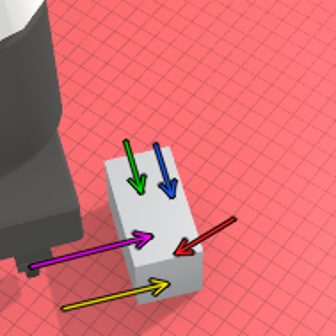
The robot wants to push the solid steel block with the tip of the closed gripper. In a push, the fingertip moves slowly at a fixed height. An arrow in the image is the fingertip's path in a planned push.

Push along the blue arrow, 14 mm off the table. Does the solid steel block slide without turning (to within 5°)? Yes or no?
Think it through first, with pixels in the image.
The push goes from [155, 144] to [172, 196].
In the image, it goes mostly down.
The center of mass is at [153, 225]. Projected to the push's height, it's at [154, 231].
The push's line passes right of the center of mass.
Pushing down, right of the center of mass, turns it clockwise.
Answer: No
